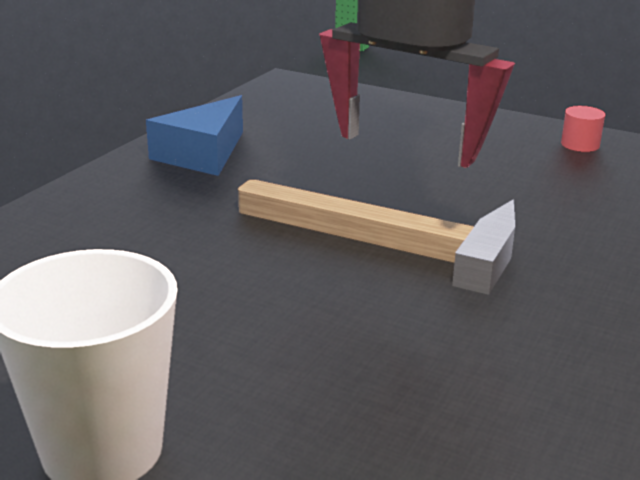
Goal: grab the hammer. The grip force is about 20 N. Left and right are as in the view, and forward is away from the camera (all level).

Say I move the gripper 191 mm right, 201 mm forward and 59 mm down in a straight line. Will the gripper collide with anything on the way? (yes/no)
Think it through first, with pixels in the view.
Path of the gripper's tip: (406, 150) to (602, 128)
Height above the table: 76 mm to 17 mm
Nothing is in the way.
Answer: no
